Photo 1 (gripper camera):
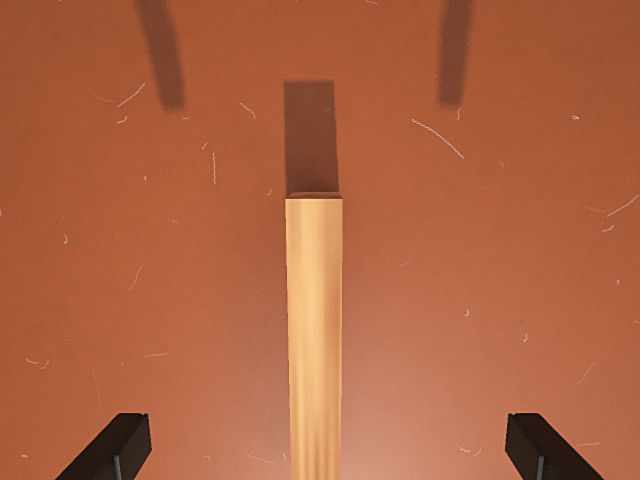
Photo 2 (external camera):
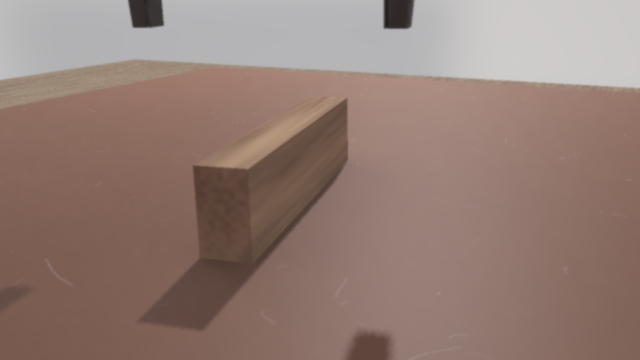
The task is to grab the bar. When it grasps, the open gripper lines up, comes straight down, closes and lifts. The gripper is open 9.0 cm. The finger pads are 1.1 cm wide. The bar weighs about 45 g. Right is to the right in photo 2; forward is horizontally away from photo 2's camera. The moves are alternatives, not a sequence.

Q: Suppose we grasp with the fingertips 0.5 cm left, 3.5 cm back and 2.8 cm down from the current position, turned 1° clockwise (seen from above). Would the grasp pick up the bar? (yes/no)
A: no

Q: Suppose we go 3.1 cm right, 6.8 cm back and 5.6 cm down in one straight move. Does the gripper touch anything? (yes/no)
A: yes

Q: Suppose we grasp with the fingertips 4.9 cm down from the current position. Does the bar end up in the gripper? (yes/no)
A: yes

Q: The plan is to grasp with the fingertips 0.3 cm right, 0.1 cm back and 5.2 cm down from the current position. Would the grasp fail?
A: No.

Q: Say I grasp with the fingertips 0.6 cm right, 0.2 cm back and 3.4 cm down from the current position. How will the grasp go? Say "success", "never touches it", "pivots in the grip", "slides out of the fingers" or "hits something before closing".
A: never touches it
